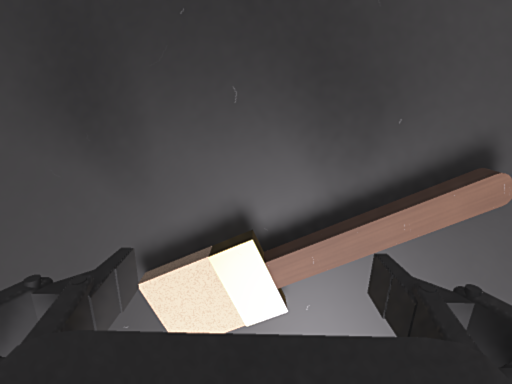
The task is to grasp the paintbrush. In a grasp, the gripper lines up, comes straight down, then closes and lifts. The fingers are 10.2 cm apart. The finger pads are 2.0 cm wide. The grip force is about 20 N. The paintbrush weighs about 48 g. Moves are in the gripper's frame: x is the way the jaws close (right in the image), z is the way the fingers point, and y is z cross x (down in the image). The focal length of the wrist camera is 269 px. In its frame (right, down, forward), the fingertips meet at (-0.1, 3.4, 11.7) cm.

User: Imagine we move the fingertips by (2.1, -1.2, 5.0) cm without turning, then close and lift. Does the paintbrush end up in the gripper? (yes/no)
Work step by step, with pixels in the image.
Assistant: Open fingertips: (206, 204) and (375, 208)
Their height above the table: -1.2 cm
Way in: a finger hits the paintbrush at (397, 211).
Answer: no
